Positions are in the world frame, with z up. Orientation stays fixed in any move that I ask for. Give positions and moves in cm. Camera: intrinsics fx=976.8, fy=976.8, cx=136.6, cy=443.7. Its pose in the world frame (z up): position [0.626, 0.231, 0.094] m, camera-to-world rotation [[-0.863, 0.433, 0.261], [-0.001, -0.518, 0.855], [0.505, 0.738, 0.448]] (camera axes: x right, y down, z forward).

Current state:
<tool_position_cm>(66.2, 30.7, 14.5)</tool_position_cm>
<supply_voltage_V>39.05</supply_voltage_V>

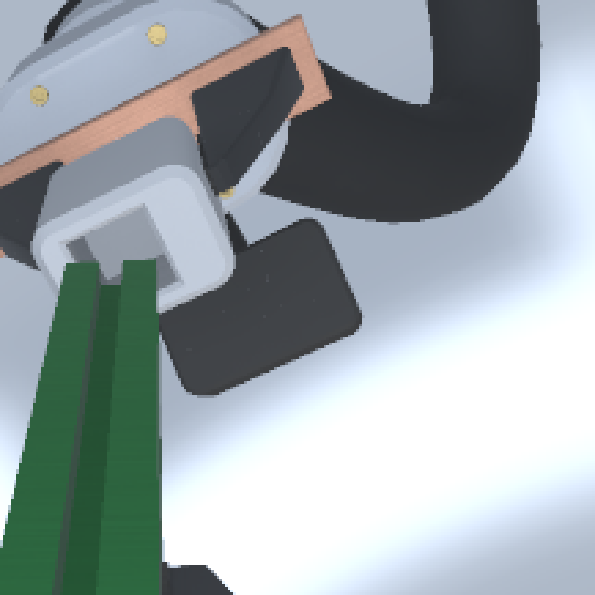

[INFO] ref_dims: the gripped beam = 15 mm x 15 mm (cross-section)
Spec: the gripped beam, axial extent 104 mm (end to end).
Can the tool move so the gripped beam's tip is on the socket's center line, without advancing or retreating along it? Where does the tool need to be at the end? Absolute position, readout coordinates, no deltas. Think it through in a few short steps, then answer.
Now at (66.2, 30.7, 14.5)
Move by (0.0, 0.0, 0.2)
x: 66.2 + 0.0 = 66.2
y: 30.7 + 0.0 = 30.7
z: 14.5 + 0.2 = 14.7
Answer: (66.2, 30.7, 14.7)
